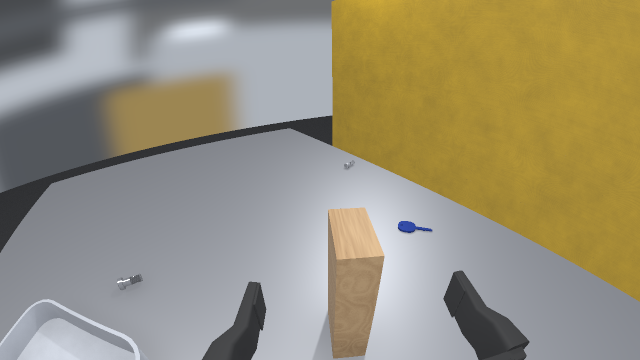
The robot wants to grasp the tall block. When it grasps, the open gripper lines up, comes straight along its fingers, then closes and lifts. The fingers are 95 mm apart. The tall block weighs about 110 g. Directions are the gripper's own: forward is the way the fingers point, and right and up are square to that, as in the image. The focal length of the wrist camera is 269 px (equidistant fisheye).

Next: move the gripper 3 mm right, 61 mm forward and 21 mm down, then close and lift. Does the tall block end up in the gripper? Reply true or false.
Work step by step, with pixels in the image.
Open fingertips: (284, 252) and (413, 247)
Their height above the table: 98 mm
Way in: clear.
The fingers overlap it by 33 mm from their tips.
Width at the pads: 28 mm
Once gripped, the pads press on it head-on.
Weight: about 110 g
Center of mass: (348, 291)
The pads can hold that.
Answer: true

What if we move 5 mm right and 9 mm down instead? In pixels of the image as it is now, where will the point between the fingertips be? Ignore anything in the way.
(368, 306)

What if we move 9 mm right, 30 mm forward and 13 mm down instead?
(367, 272)

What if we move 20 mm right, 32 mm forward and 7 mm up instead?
(388, 242)

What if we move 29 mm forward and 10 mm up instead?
(355, 243)

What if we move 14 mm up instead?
(362, 275)

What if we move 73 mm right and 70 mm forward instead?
(442, 214)

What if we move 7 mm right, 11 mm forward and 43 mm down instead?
(364, 325)

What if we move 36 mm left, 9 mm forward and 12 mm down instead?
(289, 299)
